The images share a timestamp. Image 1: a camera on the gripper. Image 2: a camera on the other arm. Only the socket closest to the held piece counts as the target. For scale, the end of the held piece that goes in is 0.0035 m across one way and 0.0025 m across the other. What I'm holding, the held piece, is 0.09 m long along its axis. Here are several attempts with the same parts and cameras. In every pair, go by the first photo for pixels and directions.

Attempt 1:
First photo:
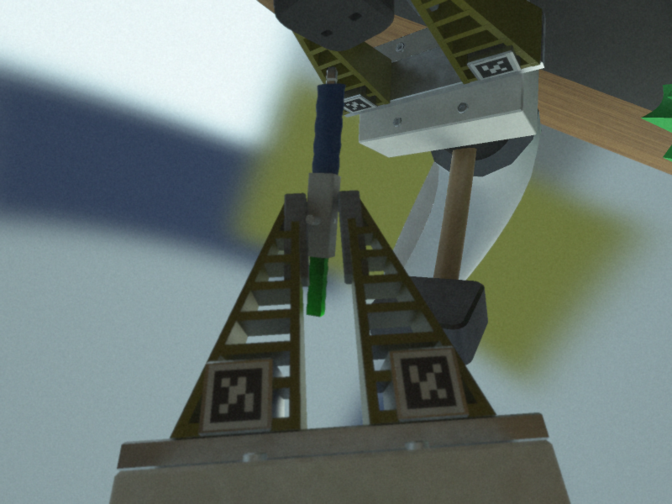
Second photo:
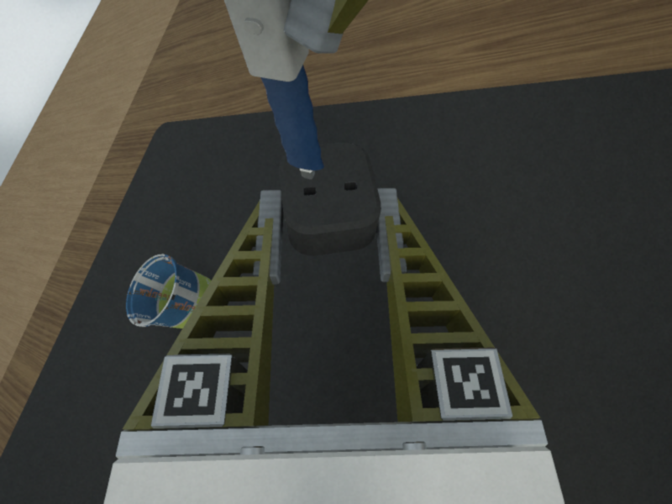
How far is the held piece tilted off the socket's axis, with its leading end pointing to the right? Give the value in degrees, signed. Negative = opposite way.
4
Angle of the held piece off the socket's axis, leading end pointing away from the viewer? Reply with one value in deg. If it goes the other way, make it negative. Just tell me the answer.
-4
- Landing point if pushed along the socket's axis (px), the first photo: [332, 36]

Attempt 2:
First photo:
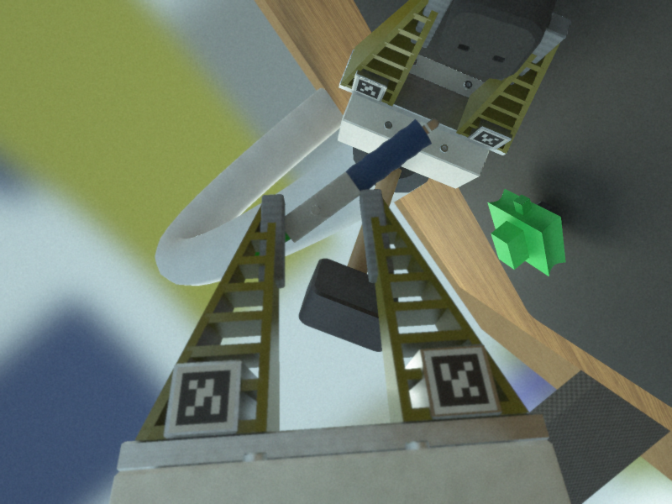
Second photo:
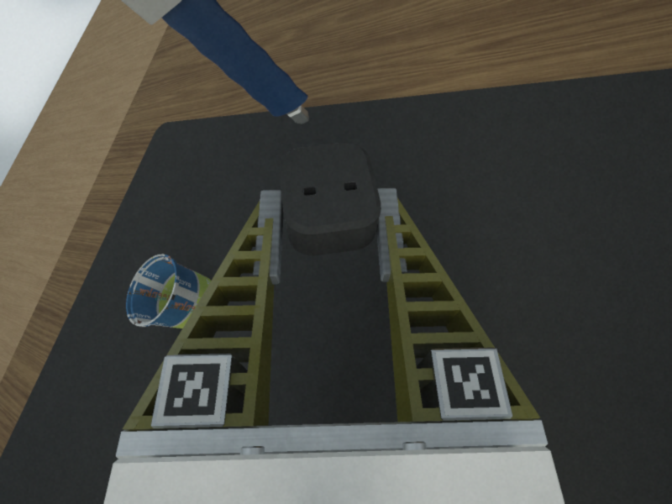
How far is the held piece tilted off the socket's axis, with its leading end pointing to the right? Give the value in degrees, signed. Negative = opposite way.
33
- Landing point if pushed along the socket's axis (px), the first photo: [465, 46]

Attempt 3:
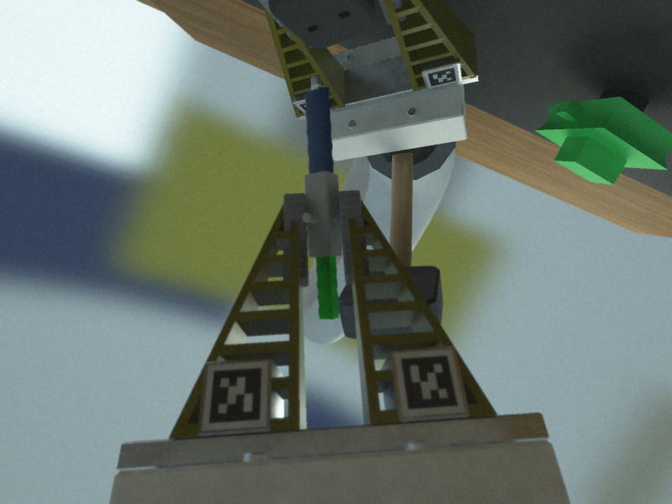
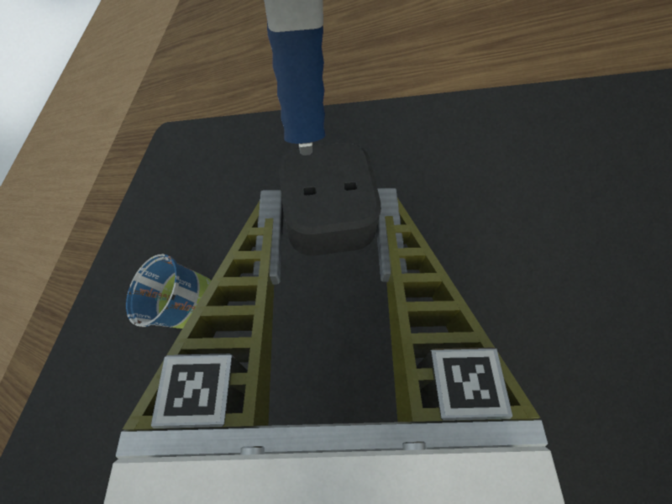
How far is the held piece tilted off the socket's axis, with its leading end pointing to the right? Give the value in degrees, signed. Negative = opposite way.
0
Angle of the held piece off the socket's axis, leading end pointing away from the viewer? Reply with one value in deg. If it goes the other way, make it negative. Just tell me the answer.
0
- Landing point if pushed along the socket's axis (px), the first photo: [313, 28]

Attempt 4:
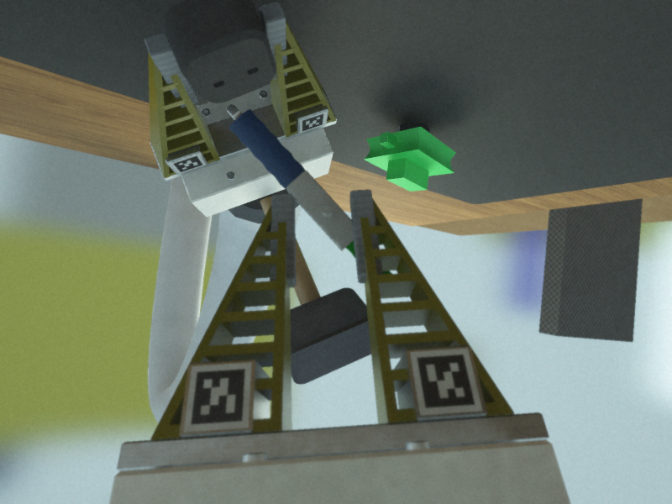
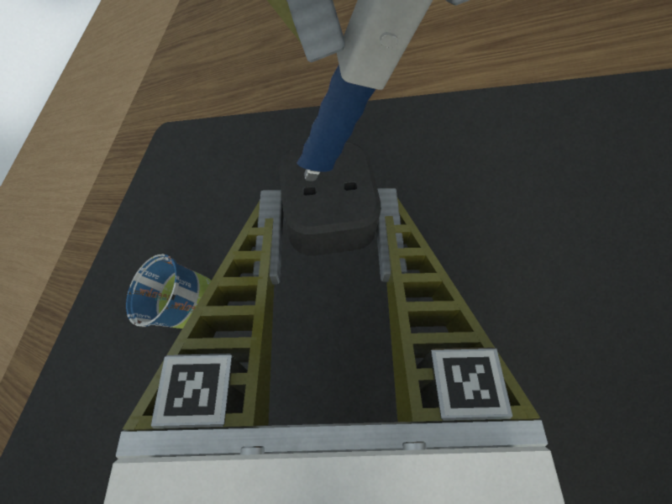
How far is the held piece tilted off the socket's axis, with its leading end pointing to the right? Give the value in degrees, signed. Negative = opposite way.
-20
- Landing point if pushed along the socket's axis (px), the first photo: [220, 86]

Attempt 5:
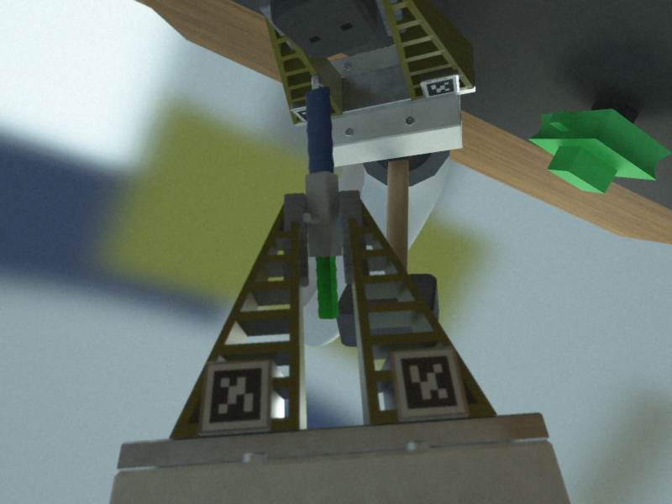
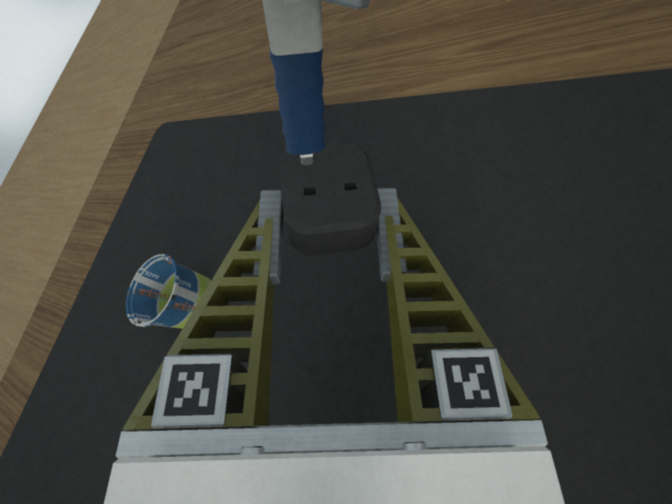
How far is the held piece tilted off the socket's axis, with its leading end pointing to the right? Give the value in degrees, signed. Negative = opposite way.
0
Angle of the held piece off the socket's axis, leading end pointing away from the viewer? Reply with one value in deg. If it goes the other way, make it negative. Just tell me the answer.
0
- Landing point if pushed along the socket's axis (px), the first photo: [314, 39]

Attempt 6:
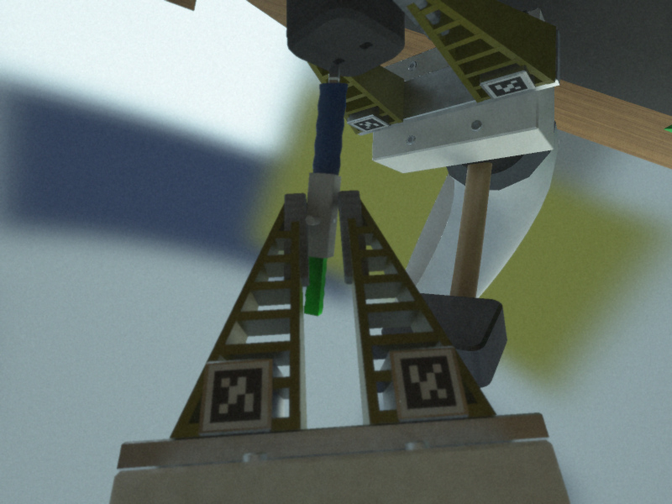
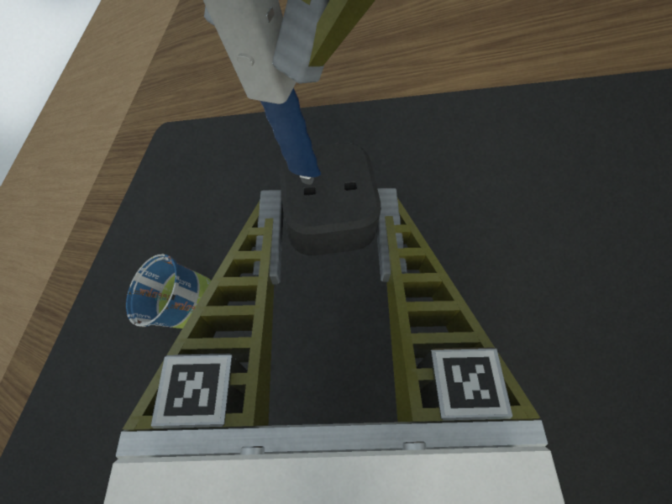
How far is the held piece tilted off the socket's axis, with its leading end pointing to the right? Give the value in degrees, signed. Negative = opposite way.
6
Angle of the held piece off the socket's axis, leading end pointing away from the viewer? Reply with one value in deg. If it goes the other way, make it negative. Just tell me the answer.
-7
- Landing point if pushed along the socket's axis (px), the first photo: [335, 60]
